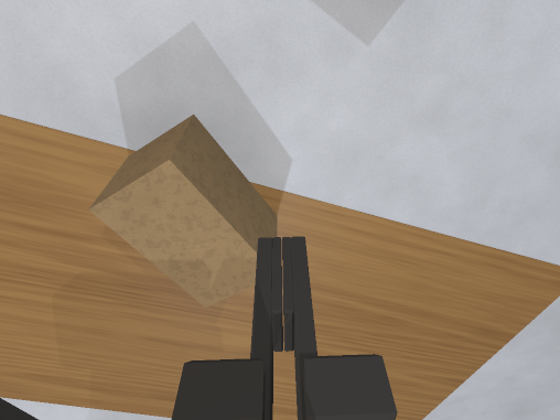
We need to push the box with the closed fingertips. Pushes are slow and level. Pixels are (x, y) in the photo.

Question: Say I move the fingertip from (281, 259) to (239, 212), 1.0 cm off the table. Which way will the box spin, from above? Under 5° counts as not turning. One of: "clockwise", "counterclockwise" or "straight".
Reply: counterclockwise
